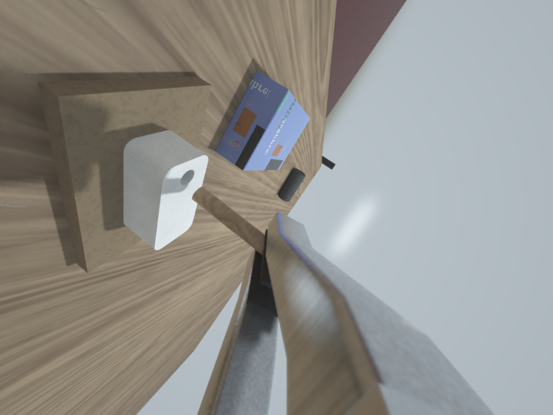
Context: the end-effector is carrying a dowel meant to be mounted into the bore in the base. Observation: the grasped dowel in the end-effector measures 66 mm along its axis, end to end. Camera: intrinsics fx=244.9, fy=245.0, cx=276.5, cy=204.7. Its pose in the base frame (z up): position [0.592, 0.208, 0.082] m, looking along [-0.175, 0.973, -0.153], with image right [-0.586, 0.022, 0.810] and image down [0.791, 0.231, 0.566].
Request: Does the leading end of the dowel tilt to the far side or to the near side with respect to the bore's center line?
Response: Near side
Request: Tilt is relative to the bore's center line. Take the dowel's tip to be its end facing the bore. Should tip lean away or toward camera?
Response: away
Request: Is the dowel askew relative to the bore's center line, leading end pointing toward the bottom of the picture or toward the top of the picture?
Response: Up
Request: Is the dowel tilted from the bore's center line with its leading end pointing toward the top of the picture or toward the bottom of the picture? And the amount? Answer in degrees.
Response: 2° up
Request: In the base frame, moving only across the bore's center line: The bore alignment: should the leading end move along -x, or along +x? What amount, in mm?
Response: 3 mm -x
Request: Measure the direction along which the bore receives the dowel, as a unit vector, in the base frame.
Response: [0.00, 0.00, -1.00]
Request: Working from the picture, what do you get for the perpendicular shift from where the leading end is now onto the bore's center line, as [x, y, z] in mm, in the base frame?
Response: [-2.6, -4.3, 0.0]
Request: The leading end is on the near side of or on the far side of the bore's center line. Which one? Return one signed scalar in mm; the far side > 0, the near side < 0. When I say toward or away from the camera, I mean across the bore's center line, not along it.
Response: 4
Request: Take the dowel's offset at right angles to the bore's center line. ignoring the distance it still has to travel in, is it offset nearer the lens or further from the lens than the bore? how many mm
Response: further from the lens, 4 mm
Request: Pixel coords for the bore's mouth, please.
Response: (187, 177)
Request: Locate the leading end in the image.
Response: (198, 193)
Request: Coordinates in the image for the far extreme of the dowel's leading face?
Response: (200, 195)
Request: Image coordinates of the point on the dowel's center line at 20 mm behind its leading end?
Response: (233, 221)
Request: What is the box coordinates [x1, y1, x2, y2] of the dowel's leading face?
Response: [191, 186, 204, 200]
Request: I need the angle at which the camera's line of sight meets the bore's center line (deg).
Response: 61
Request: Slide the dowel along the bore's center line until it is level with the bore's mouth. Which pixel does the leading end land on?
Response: (187, 185)
